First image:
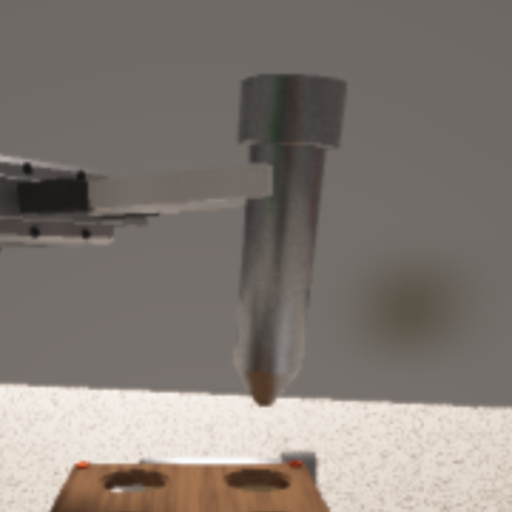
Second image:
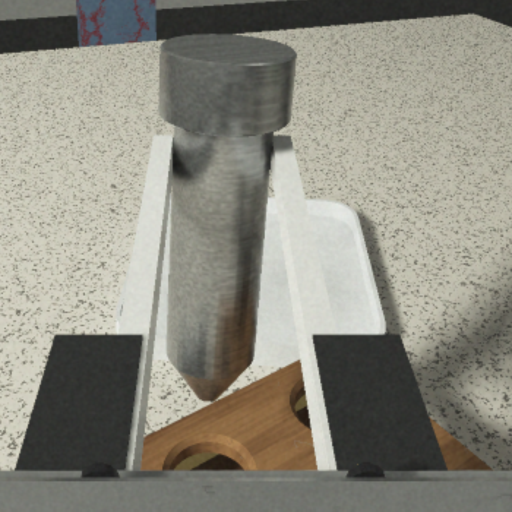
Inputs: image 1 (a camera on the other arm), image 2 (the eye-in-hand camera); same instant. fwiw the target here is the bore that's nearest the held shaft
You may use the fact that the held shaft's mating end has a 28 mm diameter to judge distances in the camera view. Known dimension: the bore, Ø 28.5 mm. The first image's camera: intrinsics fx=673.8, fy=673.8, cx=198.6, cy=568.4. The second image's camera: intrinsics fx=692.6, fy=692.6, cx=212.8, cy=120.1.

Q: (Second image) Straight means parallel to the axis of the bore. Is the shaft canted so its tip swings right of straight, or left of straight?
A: Left

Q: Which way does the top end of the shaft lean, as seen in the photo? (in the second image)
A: Right

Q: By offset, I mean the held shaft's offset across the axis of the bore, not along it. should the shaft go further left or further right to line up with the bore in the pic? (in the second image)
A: further right

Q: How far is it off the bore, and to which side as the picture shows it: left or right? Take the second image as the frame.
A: 1 mm to the left

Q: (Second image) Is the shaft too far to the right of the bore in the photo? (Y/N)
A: N

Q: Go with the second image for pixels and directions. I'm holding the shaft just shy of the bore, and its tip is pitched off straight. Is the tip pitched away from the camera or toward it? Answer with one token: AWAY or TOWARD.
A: TOWARD

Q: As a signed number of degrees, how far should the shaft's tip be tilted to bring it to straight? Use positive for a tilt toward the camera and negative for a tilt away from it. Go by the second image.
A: -5°

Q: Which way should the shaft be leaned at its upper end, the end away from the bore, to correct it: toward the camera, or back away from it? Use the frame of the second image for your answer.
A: Toward the camera
